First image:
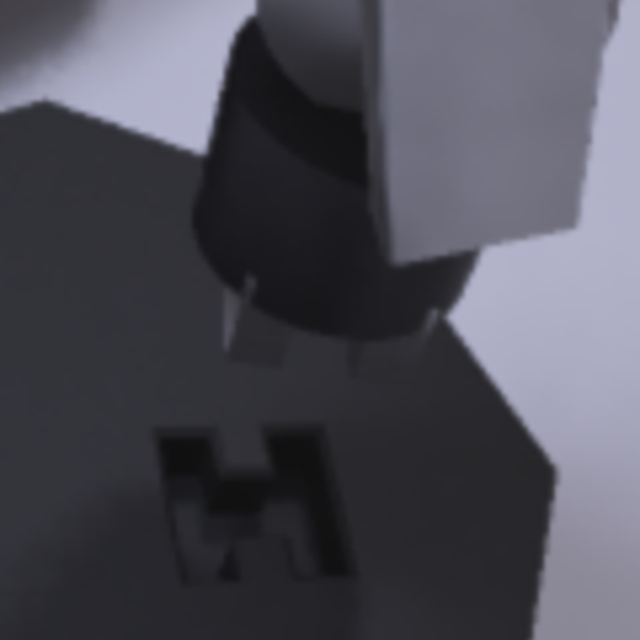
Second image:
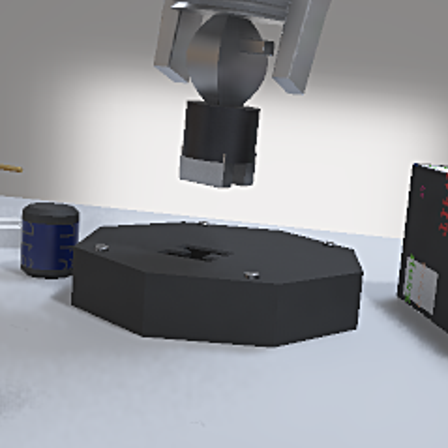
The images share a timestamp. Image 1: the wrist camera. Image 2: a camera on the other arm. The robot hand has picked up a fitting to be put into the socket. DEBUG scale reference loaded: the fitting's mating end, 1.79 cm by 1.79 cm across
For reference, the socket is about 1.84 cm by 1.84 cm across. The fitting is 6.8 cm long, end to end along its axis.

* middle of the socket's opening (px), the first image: (255, 502)
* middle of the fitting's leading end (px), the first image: (311, 304)
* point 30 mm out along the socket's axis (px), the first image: (318, 326)
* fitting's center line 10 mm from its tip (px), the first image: (337, 230)
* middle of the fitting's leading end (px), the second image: (216, 182)
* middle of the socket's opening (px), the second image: (196, 252)
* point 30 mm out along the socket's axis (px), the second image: (202, 166)
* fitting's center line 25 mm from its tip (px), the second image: (223, 107)
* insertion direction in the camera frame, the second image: [-0.10, 0.98, 0.20]
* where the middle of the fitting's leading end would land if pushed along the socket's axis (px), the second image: (210, 256)
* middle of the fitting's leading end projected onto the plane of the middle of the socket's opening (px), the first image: (259, 453)

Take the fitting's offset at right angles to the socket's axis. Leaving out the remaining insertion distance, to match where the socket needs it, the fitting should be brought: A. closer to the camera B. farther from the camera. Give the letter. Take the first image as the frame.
A

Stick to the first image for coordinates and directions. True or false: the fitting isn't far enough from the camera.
False

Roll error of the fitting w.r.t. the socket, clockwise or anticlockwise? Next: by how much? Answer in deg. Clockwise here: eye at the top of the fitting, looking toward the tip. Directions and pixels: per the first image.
9.7° clockwise

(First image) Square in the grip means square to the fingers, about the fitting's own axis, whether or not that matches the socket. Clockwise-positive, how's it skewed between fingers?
+9.7°

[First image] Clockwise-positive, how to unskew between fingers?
-9.7°

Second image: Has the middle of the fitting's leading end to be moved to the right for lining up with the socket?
no

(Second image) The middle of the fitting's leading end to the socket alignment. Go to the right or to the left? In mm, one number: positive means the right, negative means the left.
-4.8
